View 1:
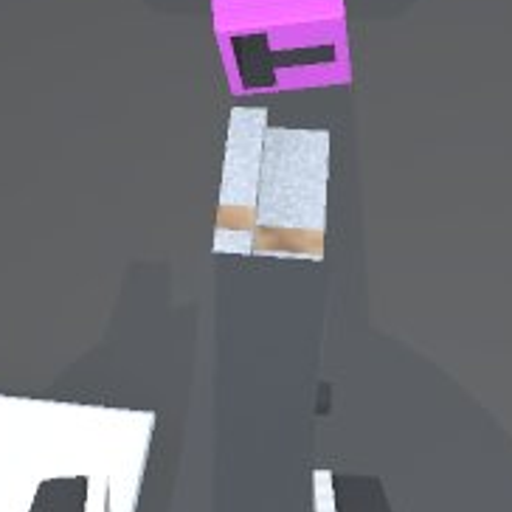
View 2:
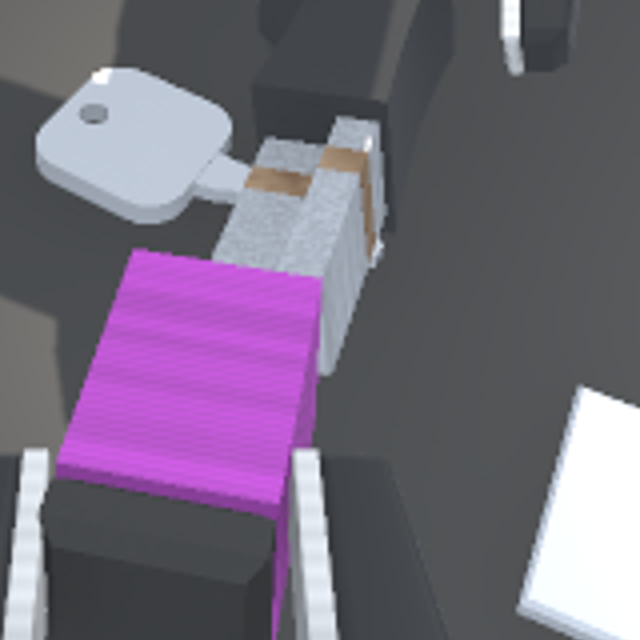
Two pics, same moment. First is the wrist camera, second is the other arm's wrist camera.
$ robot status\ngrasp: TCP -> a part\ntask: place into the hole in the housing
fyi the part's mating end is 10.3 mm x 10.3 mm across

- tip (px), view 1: [281, 136]
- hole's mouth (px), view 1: [285, 58]
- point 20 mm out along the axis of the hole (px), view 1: [300, 230]
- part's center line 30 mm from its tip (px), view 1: [255, 412]
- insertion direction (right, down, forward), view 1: [-0.03, -0.83, 0.56]
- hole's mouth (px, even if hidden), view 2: [226, 331]
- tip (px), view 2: [260, 319]
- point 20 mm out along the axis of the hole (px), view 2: [272, 158]
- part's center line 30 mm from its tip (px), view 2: [357, 74]
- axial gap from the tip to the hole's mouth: 6.7 mm
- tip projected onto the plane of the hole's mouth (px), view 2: [245, 384]
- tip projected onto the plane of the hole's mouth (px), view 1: [277, 83]
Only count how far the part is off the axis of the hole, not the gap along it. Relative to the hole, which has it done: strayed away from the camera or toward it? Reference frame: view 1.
away
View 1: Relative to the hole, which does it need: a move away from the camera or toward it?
toward
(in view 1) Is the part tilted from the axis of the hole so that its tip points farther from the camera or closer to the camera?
farther
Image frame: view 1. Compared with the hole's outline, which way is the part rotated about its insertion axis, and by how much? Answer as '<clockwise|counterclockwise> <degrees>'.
clockwise 6
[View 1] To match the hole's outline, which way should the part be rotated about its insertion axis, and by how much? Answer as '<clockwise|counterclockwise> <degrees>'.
counterclockwise 6
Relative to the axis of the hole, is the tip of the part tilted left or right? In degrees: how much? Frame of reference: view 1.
right, 8°
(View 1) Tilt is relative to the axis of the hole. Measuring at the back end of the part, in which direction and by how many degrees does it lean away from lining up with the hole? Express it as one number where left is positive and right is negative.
+8°
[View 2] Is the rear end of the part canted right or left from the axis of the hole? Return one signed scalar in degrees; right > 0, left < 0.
7
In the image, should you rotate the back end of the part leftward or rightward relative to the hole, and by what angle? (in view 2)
Leftward, 7°
